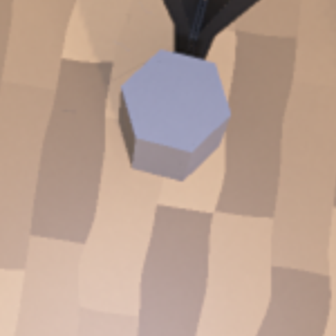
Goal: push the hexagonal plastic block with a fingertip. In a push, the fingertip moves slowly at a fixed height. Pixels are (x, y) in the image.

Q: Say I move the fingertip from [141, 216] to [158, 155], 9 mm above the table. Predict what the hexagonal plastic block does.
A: It slides along with almost no turn.
